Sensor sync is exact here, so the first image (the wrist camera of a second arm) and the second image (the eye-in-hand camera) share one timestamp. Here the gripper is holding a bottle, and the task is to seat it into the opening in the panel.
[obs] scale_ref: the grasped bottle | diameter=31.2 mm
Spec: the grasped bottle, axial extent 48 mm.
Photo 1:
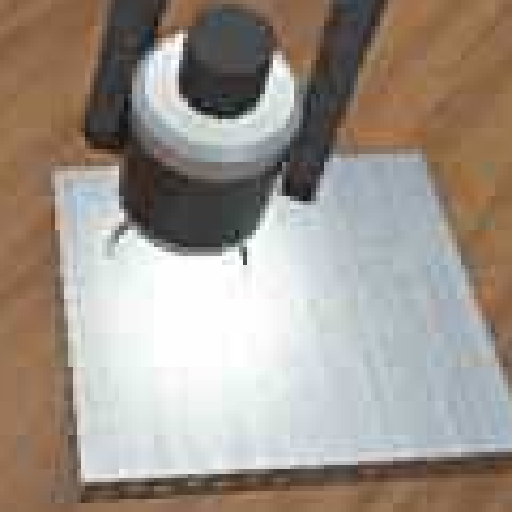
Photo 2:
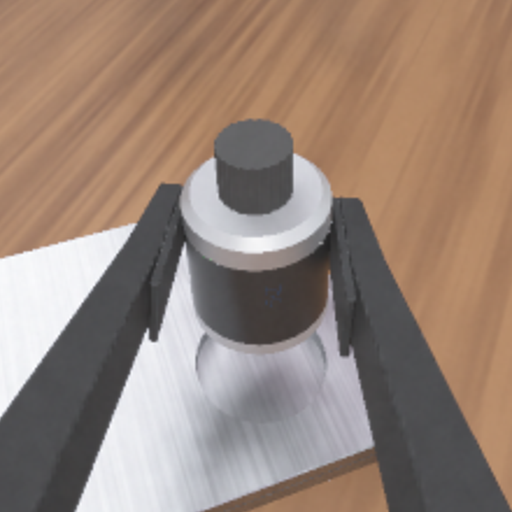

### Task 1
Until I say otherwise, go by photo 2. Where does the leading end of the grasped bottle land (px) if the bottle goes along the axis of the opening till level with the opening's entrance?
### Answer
(258, 354)
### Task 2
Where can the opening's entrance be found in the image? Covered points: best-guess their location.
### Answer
(261, 359)
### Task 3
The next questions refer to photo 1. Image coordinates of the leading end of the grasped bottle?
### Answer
(190, 199)
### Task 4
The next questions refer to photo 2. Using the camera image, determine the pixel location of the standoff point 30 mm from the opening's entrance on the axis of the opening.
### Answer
(264, 290)
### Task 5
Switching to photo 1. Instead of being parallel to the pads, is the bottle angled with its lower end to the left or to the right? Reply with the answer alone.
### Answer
left
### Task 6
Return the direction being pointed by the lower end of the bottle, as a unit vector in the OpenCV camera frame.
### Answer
[-0.05, 0.48, 0.88]
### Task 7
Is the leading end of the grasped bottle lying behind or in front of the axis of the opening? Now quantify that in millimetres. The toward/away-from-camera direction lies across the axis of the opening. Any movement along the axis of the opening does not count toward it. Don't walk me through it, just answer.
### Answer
in front, 1.6 mm
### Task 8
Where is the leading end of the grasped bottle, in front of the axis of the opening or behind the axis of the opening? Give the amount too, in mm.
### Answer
in front, 1.6 mm
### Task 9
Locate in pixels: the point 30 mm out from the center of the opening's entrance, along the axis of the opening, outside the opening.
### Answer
(193, 171)
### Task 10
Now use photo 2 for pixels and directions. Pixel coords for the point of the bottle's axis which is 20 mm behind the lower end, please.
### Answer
(258, 243)
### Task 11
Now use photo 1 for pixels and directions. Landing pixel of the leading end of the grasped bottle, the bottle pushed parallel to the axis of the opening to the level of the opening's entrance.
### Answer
(179, 264)
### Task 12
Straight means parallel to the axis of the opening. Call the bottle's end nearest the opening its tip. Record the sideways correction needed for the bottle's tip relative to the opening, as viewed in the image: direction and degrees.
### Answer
Right, 2°
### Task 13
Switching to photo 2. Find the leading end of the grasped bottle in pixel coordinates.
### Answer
(260, 302)
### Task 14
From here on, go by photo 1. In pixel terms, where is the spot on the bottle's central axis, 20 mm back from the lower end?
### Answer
(205, 141)
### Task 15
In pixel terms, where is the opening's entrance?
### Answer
(178, 258)
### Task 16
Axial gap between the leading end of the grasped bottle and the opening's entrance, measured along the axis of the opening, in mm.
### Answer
22.8 mm
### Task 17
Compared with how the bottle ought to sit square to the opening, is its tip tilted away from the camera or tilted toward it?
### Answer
Away from the camera
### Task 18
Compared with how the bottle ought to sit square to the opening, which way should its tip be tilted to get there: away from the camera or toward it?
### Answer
Toward it
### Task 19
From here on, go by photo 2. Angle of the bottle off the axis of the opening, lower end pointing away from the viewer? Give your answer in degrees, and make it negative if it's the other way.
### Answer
-5
